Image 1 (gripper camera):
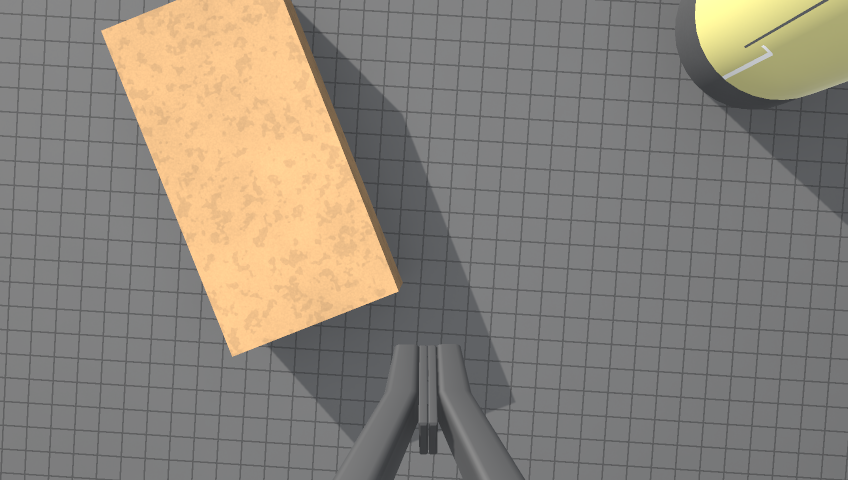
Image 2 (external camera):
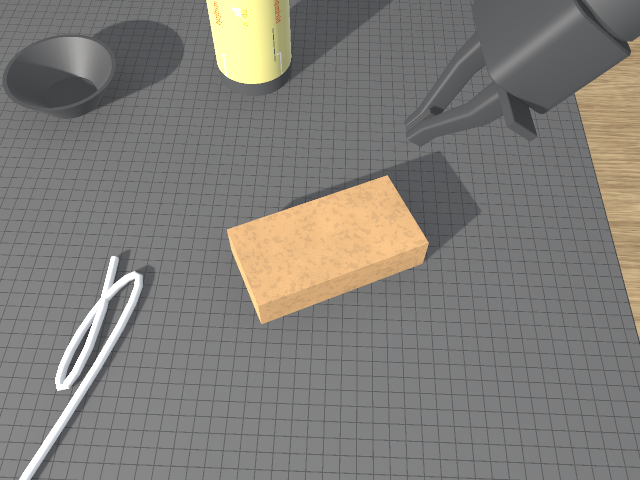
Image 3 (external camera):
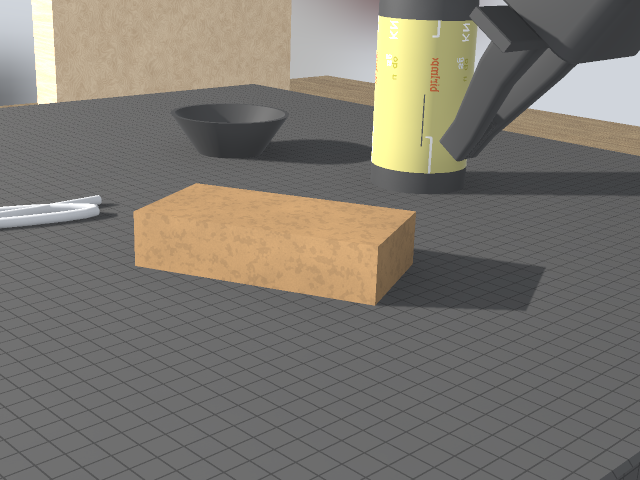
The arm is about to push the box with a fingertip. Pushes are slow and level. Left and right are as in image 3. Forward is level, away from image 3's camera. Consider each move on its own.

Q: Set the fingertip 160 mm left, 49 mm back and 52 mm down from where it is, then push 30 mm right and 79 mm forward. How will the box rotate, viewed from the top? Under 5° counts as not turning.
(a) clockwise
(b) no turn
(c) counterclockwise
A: a

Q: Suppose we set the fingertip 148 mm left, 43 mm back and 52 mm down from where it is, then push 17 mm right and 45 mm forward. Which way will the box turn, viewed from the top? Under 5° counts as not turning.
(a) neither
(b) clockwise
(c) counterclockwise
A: b

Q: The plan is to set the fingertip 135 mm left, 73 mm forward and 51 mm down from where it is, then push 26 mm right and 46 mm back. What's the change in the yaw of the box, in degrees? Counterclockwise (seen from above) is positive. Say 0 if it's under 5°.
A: 17

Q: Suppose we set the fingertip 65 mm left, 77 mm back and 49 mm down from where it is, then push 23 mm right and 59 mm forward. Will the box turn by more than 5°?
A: Yes.

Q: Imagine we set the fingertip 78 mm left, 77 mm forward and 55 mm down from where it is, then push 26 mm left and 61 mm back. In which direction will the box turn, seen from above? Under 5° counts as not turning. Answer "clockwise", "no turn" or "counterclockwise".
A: counterclockwise

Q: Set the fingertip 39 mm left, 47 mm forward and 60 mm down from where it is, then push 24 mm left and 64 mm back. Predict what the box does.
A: It slides, and turns clockwise by about 35° (seen from above).

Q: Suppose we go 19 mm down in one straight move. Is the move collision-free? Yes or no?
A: Yes
